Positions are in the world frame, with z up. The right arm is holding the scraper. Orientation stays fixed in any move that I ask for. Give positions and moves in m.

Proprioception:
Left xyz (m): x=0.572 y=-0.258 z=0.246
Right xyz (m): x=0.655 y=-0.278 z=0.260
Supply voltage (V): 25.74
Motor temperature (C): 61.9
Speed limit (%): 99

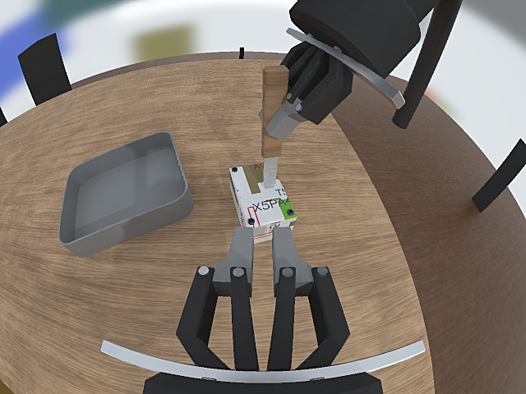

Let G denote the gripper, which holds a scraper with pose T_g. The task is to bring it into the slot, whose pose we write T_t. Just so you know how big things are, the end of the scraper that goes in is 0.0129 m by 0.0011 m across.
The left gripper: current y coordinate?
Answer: -0.258 m
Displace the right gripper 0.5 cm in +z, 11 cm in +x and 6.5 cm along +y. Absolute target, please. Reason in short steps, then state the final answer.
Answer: Now at x=0.655 y=-0.278 z=0.260
Move by x=0.110 y=0.065 z=0.005
x: 0.655 + 0.110 = 0.765
y: -0.278 + 0.065 = -0.213
z: 0.260 + 0.005 = 0.265
Final answer: x=0.765 y=-0.213 z=0.265
